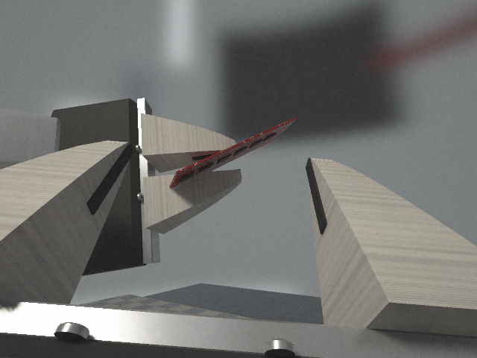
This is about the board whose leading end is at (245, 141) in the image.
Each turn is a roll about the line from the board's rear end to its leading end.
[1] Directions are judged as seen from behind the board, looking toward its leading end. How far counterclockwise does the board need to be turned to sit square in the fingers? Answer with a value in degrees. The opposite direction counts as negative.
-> 25

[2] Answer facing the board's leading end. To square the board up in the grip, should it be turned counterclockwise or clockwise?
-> clockwise

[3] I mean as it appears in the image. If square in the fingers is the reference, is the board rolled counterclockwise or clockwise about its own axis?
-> counterclockwise

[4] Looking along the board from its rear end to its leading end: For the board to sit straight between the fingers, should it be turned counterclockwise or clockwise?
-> counterclockwise
